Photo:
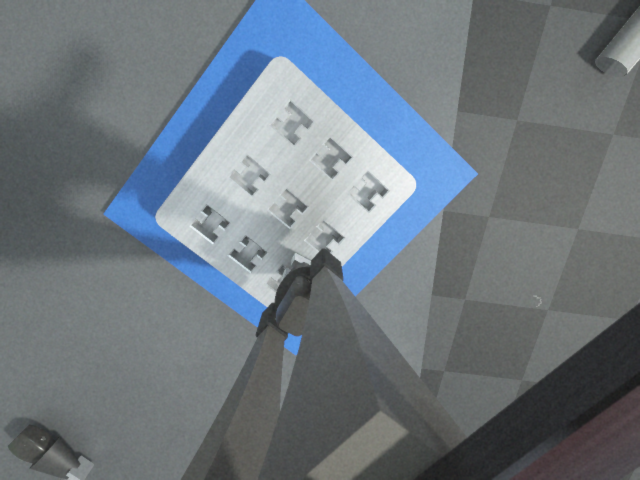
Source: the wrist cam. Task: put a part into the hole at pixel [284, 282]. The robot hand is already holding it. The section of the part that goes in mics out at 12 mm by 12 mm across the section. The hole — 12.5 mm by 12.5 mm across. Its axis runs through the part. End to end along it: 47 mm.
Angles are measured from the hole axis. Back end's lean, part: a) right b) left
a
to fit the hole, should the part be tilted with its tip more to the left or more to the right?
right
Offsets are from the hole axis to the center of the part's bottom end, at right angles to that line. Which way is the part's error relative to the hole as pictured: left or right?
Right
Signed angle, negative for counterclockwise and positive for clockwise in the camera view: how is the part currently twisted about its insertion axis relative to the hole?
-11°
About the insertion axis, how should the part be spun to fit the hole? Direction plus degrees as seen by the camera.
CW 11°
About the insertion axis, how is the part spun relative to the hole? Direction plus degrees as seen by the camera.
CCW 11°
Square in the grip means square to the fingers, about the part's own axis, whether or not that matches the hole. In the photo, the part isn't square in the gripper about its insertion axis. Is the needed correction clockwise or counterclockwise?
Clockwise
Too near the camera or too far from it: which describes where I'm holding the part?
Too near the camera.
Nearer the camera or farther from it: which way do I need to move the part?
Farther from it.
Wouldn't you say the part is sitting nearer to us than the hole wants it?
Yes
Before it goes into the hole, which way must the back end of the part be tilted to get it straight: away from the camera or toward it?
The back end must be tilted 3° away from the camera.
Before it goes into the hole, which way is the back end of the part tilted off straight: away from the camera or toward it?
The back end is tilted 3° toward the camera.
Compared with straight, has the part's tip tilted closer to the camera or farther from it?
Farther from the camera.
